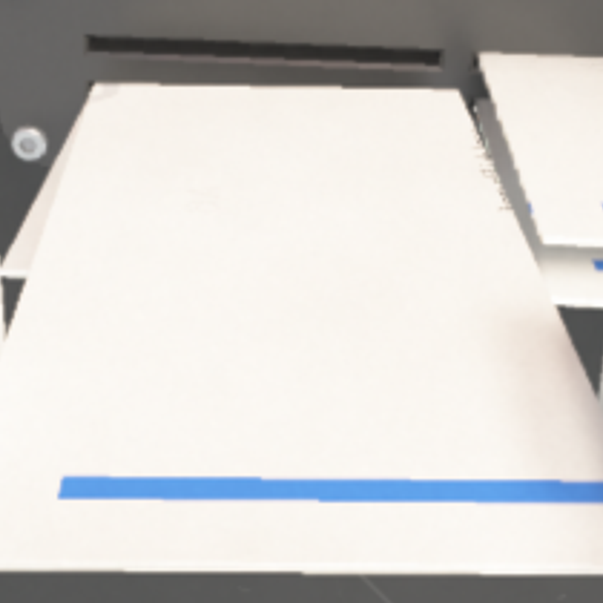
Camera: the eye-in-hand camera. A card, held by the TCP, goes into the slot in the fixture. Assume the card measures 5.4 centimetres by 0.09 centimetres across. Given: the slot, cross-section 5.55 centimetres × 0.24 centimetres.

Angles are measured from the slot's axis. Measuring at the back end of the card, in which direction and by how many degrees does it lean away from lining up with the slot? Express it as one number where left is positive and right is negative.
-4°

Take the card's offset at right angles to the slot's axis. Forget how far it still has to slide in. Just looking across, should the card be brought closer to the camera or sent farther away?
closer

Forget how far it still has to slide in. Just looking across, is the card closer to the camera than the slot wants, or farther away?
farther away

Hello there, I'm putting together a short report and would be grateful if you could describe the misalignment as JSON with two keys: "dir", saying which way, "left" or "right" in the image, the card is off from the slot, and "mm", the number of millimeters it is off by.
{"dir": "right", "mm": 2.9}

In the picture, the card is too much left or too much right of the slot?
Too much right

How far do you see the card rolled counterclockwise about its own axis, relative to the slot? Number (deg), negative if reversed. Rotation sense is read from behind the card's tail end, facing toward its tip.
0

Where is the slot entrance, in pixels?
(262, 53)

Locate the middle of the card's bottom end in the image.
(276, 89)

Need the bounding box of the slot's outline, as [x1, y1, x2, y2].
[86, 38, 440, 67]

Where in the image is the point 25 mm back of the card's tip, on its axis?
(280, 169)

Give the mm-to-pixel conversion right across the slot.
6.4

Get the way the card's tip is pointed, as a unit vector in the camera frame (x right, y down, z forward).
[-0.01, -0.35, 0.94]

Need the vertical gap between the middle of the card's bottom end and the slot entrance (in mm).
9.6

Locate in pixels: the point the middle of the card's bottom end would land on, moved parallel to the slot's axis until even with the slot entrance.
(279, 64)

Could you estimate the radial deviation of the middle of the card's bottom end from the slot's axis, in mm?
3.3
